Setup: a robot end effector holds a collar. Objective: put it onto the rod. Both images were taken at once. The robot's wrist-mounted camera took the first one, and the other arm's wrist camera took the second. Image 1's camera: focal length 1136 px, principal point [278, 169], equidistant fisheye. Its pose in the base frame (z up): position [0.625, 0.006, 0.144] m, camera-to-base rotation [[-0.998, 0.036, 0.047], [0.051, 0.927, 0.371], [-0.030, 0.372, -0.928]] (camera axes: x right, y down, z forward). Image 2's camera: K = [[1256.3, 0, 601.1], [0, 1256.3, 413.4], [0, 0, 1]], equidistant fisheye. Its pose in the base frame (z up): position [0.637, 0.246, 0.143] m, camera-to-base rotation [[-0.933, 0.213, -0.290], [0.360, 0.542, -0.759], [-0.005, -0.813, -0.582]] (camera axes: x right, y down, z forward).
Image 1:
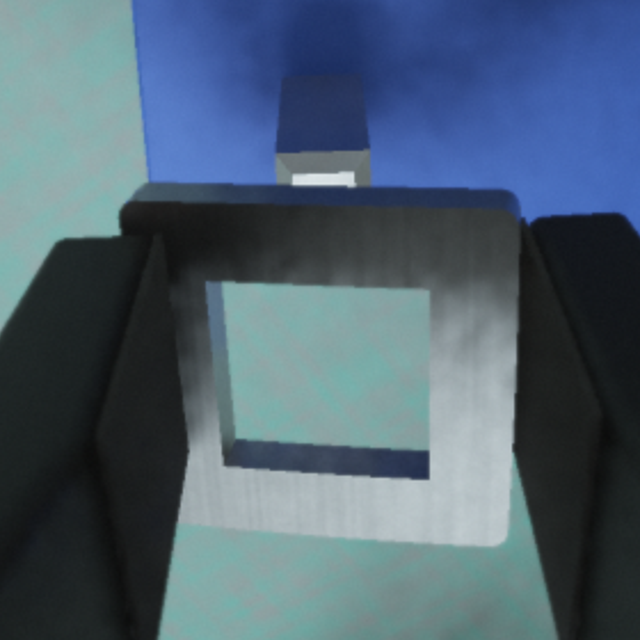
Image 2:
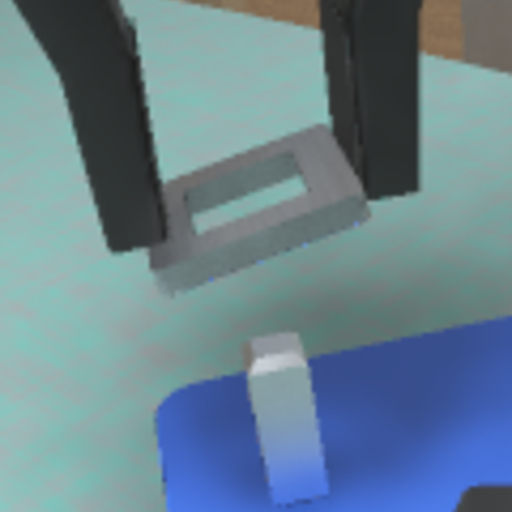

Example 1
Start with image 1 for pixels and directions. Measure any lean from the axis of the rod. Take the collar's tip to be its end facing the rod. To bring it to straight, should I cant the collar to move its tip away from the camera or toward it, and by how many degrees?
Tip toward the camera, 2°

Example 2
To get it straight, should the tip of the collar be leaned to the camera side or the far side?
Lean it 2° to the camera side.

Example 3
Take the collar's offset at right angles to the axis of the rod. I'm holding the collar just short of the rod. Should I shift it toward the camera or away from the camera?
I should shift it toward the camera.

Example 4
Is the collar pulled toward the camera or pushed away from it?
pushed

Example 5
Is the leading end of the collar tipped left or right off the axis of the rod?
Right

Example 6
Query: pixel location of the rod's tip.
[324, 202]

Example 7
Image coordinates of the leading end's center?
[330, 357]

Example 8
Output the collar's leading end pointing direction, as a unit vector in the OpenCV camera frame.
[0.21, -0.34, 0.92]

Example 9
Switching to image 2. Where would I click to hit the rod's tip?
[271, 345]

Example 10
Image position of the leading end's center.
[253, 217]

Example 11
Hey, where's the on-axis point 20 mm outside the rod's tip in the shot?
[254, 243]

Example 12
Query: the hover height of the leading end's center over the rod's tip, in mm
26.7

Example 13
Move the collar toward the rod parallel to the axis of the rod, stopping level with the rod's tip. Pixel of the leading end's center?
[276, 356]

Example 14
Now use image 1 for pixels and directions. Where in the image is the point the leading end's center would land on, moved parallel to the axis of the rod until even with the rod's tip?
[327, 234]
